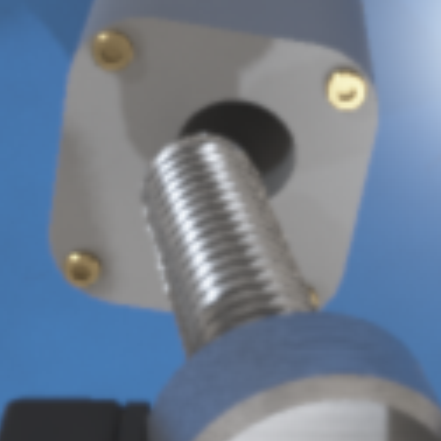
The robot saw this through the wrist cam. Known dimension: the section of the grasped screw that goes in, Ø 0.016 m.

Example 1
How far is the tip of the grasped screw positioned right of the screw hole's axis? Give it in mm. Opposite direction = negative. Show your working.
Tip at x=197, y=183, screw hole at x=235, y=154
Gap along the axis ≈ 8.6 mm
Pushed straight in, it lands at x=201, y=154
Its miss has a component of 34.2 px left
Scale that way ≈ 7.09 px/mm
Offset = 34.2 / 7.09 = 4.8 mm
Final answer: -4.8
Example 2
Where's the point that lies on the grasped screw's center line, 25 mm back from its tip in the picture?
x=234, y=284
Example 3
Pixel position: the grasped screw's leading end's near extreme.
x=201, y=136
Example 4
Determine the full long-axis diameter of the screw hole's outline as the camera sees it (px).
122
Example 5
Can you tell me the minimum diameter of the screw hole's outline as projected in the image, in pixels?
108
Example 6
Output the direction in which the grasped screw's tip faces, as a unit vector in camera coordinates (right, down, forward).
[-0.22, -0.43, 0.87]
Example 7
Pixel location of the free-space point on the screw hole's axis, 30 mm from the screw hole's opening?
x=227, y=267
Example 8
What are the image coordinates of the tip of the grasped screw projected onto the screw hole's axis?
x=233, y=183
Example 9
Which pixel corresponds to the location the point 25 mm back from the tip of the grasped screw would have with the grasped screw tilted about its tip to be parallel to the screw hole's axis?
x=185, y=283
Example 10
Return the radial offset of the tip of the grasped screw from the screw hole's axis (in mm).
4.8
